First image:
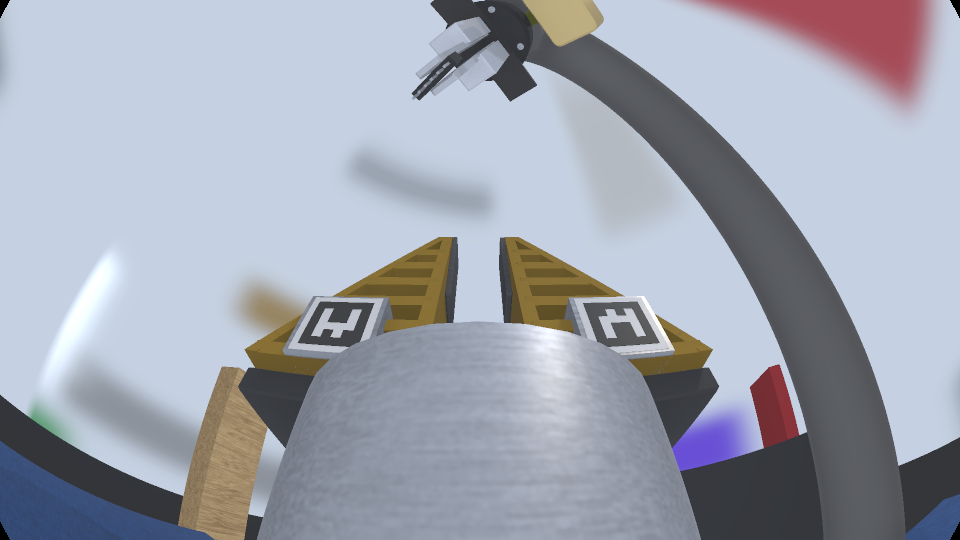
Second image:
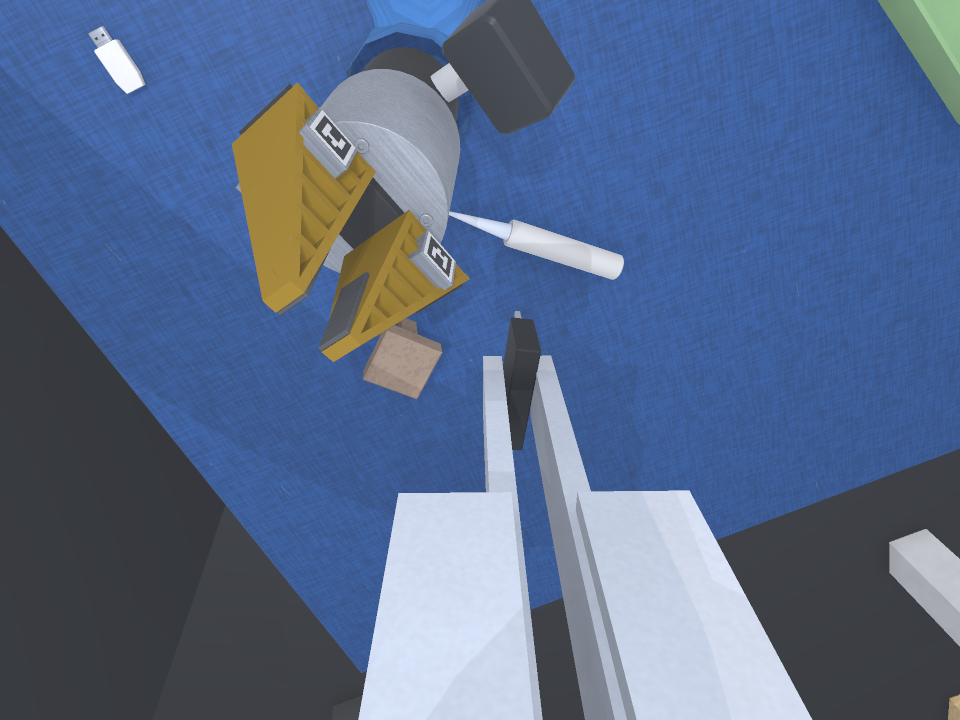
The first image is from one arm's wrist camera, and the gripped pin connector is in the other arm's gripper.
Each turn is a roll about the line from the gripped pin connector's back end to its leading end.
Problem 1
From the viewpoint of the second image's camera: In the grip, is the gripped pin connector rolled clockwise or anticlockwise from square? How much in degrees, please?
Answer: 7.0° clockwise

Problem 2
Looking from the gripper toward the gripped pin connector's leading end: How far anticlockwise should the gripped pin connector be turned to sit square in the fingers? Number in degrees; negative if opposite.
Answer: 7.0

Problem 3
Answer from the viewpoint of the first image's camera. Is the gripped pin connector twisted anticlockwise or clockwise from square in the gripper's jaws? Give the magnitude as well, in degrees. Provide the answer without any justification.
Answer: 7.0° anticlockwise
